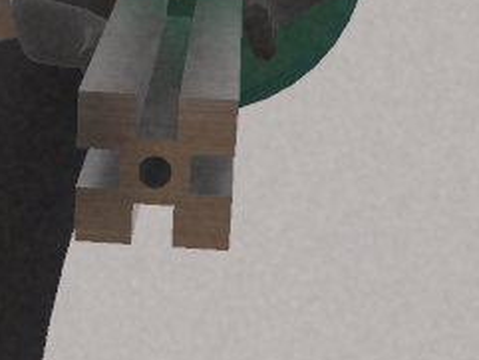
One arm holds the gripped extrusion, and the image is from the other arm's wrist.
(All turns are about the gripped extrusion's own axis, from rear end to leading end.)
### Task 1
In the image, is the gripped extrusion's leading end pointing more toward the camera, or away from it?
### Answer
toward
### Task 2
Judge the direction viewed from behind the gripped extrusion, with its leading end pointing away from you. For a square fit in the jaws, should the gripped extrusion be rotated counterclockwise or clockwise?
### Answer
clockwise
